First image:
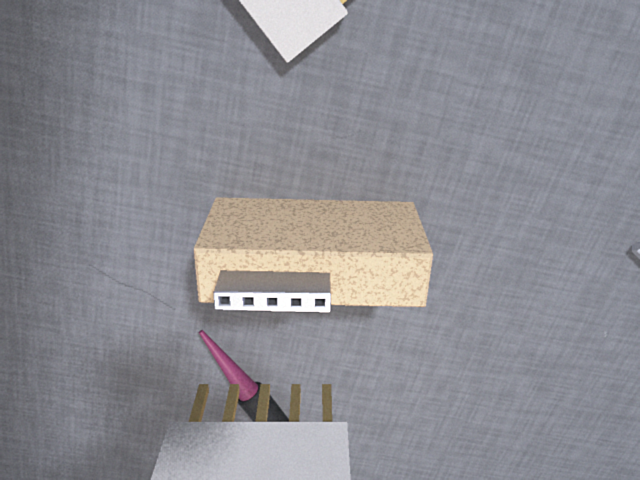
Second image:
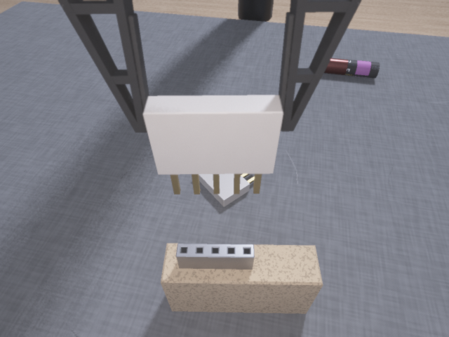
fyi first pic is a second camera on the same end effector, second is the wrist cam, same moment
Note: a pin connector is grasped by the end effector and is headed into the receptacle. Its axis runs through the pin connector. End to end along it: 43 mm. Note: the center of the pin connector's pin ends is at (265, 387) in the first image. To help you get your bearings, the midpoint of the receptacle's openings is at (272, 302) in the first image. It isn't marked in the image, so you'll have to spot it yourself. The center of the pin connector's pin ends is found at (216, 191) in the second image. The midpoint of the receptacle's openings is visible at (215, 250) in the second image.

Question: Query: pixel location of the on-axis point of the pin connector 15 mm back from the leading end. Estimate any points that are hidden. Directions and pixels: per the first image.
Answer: (259, 432)
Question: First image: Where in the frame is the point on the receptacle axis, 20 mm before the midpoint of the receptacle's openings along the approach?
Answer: (267, 339)
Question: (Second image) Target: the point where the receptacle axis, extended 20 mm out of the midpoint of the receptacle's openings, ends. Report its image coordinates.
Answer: (214, 229)
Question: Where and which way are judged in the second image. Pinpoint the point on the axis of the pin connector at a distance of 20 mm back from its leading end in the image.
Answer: (215, 157)
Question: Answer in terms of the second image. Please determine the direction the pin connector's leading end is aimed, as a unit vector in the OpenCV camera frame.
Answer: [0.01, 0.67, 0.74]
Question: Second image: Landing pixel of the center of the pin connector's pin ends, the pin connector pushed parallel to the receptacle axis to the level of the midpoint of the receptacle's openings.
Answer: (218, 244)
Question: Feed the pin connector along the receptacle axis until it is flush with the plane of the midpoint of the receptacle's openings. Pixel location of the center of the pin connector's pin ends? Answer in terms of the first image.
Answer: (277, 294)
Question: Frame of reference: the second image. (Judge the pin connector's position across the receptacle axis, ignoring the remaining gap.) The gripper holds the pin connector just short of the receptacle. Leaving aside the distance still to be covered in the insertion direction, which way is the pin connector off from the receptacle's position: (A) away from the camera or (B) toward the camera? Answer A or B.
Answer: A
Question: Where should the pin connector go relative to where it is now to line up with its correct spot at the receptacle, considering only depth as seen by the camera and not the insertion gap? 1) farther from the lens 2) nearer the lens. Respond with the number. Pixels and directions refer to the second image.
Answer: 2
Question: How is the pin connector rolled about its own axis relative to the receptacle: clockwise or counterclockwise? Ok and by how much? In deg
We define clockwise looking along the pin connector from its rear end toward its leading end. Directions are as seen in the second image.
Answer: 1.4° counterclockwise
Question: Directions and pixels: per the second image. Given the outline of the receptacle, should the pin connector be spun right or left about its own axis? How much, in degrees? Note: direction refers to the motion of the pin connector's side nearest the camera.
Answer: 1.4° left
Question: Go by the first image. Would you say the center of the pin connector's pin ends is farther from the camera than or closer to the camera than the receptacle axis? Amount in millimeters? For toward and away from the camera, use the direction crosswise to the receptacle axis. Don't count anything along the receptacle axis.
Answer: 3 mm closer
